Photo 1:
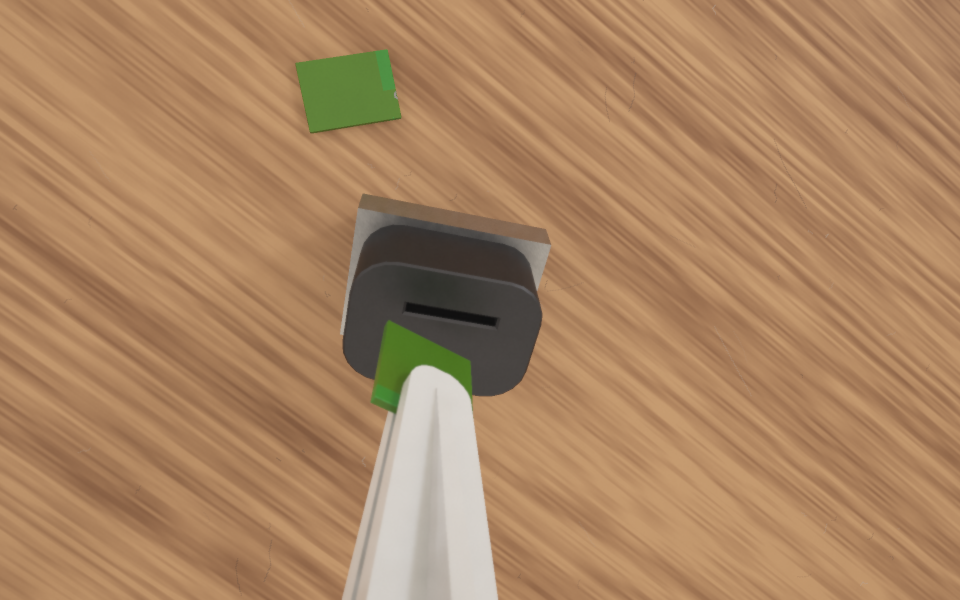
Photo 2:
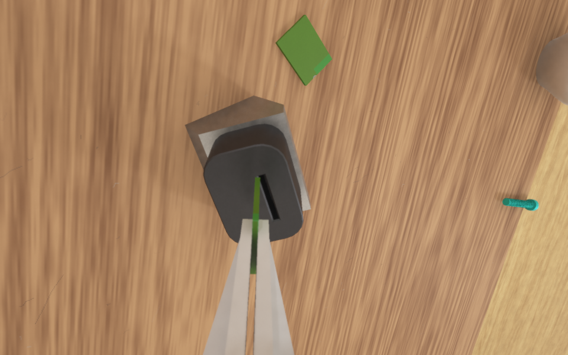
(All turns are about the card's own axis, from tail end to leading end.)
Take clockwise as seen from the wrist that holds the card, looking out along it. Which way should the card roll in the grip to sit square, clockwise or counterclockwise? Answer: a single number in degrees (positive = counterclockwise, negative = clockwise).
0

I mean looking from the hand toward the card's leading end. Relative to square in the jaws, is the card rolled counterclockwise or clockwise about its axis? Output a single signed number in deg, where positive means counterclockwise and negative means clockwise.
0
